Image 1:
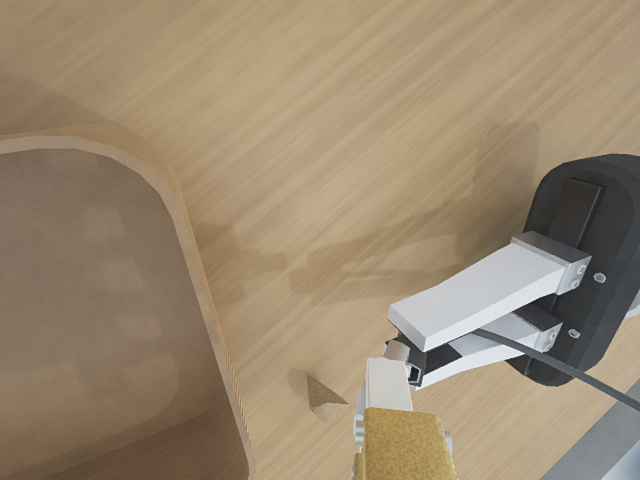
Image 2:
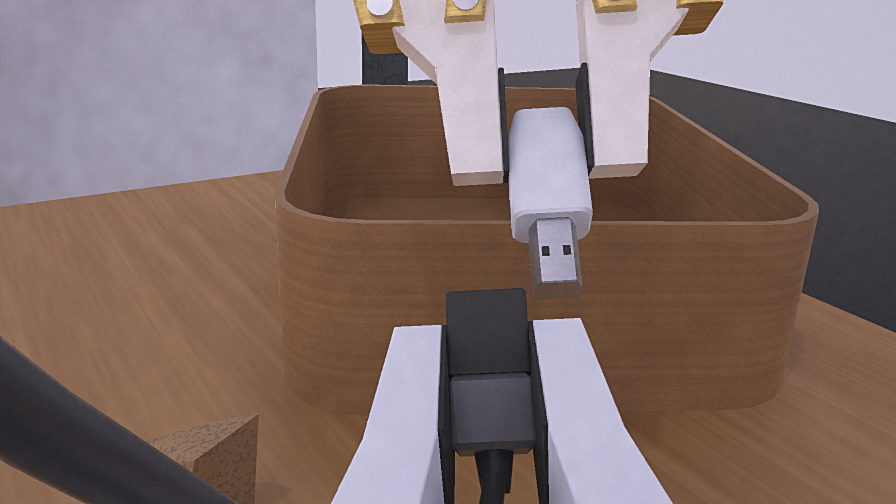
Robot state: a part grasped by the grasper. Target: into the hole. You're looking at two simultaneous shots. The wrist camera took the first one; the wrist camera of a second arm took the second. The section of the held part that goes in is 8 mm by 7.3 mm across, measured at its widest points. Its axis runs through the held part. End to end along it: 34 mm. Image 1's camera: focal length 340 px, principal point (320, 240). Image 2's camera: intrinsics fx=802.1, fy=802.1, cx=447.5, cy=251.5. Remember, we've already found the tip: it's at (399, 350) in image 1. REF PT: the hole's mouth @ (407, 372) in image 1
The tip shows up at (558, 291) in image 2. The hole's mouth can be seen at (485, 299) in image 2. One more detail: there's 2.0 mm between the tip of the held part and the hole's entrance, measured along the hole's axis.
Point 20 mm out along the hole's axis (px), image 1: (401, 419)
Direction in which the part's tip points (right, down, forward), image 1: [0.44, -0.41, 0.80]
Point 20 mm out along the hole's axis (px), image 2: (479, 185)
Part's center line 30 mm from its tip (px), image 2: (543, 141)
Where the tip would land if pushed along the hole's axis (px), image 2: (559, 302)
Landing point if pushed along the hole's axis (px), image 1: (399, 346)

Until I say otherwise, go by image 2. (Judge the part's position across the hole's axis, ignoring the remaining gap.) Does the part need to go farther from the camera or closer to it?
Closer to the camera, by 5 mm.

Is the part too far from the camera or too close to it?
Too far from the camera, by 5 mm.

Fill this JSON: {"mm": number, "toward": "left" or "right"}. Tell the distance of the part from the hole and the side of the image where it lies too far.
{"mm": 12, "toward": "right"}

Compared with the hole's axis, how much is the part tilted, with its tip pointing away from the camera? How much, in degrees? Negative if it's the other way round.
-8

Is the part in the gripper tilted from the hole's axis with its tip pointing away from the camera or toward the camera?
Toward

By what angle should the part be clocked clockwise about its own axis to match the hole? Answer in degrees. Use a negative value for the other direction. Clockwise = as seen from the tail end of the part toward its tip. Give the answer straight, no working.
0
